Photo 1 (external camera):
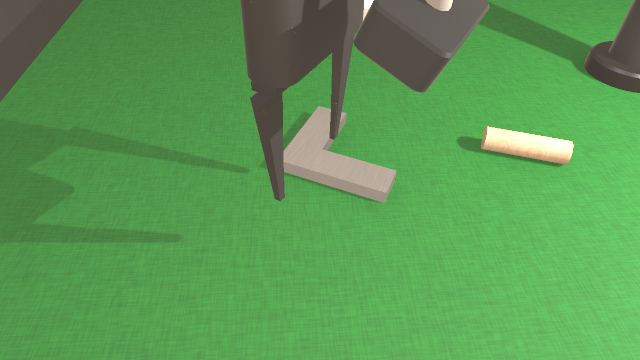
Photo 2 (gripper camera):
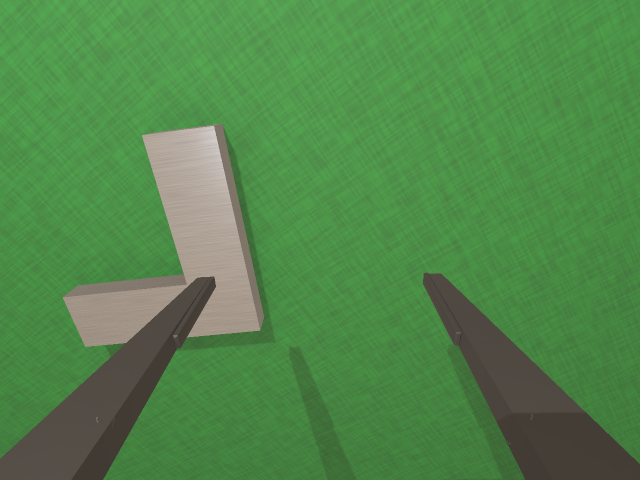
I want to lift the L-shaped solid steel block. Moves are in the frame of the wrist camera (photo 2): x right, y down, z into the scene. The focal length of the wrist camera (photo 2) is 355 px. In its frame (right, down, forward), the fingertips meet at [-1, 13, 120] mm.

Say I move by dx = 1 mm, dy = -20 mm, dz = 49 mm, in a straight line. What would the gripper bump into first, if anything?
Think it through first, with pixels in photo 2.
Path of the gripper's tip: [318, 279] to [320, 226]
Height above the table: 49 mm to -4 mm
After 38 mm, a finger hits the L-shaped solid steel block at [238, 243].
Answer: The L-shaped solid steel block

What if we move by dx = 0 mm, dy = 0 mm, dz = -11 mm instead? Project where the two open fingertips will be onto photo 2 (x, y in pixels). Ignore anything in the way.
[206, 285] and [435, 281]

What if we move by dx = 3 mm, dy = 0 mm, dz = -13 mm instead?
[211, 286] and [445, 282]

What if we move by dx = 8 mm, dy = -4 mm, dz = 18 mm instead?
[249, 266] and [429, 263]
